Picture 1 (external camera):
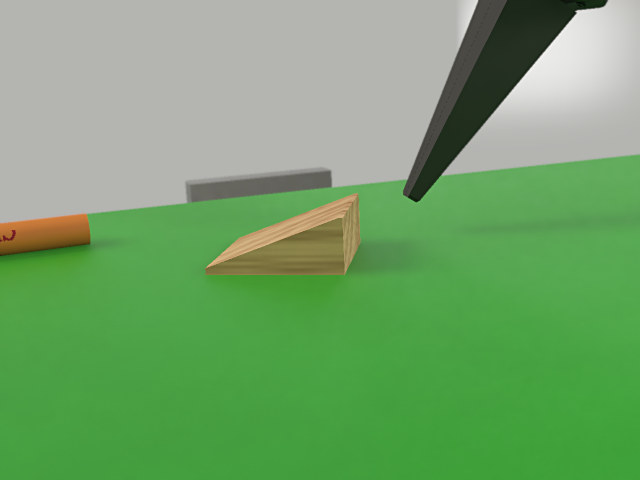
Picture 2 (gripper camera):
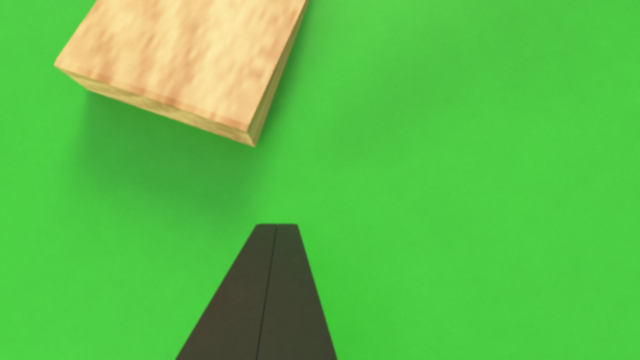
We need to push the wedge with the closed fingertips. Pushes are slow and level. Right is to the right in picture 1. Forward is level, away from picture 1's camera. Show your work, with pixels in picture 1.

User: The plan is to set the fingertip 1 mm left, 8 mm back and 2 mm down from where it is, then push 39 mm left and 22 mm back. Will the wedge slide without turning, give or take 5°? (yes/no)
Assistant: Center of mass: (303, 239)
Path: (409, 206) to (330, 218)
The line of the push goes through the center of mass.
The fingertip meets that side 39° from head-on, so it slides along it, and the force ends up right of the center of mass.
That turns it counterclockwise.
Answer: no
